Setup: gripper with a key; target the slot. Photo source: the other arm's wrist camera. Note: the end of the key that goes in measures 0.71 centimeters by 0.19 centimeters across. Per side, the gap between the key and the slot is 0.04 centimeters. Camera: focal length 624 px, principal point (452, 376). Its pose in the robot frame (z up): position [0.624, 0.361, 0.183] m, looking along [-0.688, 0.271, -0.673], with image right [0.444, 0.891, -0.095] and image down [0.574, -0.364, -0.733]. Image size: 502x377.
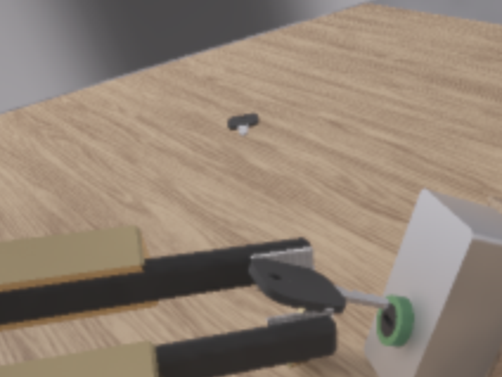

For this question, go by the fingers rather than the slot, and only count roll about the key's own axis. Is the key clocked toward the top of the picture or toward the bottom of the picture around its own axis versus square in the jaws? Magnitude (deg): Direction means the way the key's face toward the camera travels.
Can't tell exactly from this view: somewhere between 56 deg up and 4 deg up. A closer look or another angle would help.
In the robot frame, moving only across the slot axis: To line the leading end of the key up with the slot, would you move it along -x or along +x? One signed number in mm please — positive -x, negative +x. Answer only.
15.8
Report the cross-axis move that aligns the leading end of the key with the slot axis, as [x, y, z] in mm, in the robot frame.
[-15.8, -7.4, -12.6]
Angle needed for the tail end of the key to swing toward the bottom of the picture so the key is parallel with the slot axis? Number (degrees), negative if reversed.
2
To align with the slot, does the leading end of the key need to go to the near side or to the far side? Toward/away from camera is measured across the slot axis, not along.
Far side
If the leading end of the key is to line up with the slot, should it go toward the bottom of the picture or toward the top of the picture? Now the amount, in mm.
Down, 6.0 mm
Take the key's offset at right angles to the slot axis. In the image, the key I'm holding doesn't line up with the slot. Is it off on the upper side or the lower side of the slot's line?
upper
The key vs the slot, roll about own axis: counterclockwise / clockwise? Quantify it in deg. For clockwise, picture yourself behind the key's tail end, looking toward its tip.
Can't tell exactly from this view: somewhere between 32 deg clockwise and 19 deg counterclockwise. I'd look again from closer, or from another side.
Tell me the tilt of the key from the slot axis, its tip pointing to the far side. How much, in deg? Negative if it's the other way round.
6
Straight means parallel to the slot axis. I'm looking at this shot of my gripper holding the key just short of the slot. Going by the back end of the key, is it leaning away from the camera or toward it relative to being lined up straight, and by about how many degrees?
Toward the camera, 6°
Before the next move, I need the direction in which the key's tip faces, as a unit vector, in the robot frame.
[-0.07, 0.82, -0.57]
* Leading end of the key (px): (387, 302)
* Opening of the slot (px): (388, 320)
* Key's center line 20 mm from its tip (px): (335, 293)
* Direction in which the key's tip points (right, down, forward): [0.75, 0.08, 0.65]
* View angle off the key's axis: 56 deg
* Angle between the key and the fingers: 28 deg
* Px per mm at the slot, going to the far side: 1.3
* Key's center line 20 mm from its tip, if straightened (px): (332, 294)
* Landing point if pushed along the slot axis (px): (419, 307)
